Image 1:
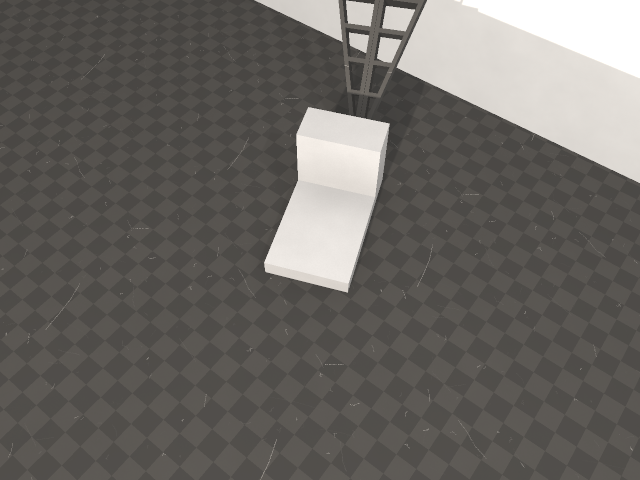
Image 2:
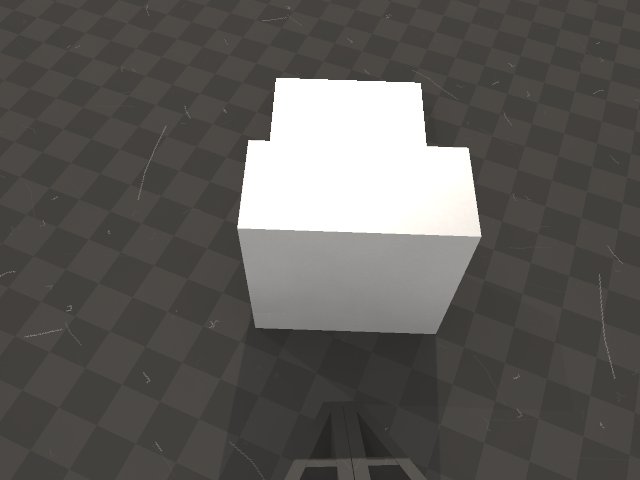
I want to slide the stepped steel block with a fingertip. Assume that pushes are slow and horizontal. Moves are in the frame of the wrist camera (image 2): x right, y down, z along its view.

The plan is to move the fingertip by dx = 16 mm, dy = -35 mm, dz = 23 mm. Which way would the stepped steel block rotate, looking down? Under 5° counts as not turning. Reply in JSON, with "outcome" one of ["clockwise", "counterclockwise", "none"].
{"outcome": "counterclockwise"}
